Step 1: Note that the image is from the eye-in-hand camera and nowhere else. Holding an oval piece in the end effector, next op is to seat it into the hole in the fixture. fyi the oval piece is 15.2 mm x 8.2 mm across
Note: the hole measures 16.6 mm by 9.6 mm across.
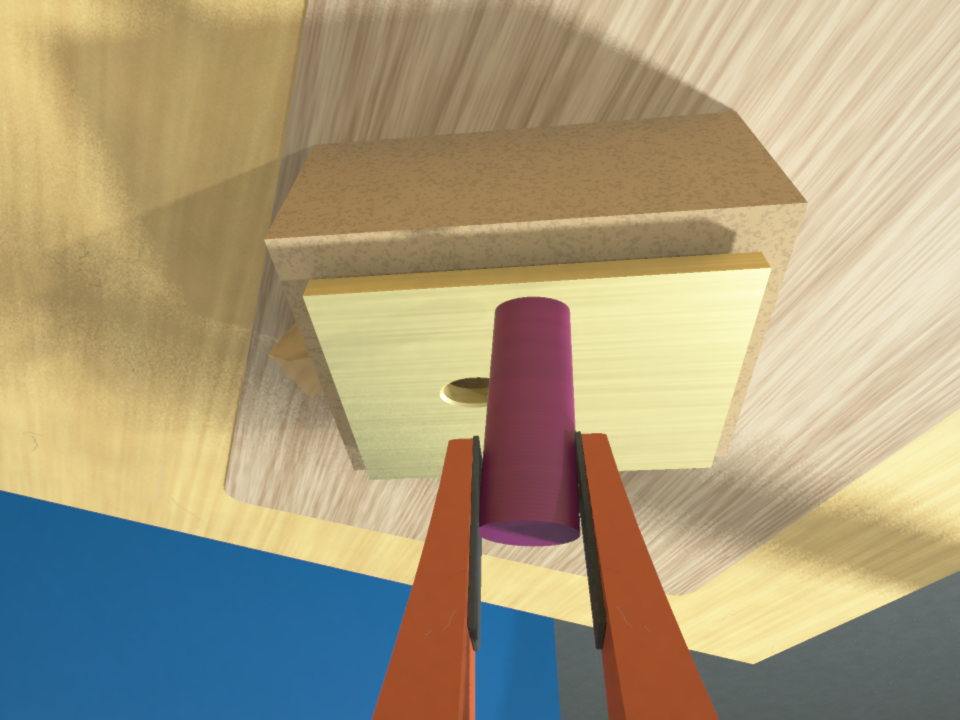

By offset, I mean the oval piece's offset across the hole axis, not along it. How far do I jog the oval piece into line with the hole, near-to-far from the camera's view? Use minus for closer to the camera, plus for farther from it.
+32.3 mm
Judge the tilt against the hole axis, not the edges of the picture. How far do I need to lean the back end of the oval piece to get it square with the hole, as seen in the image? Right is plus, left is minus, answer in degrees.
3.3°
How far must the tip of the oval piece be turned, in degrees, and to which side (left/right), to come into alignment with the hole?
3.3 degrees, left
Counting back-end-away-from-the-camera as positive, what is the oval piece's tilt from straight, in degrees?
3.5 degrees
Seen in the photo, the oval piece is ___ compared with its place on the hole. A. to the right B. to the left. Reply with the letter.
A
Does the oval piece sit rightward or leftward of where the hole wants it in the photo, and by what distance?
Rightward, 12.8 mm
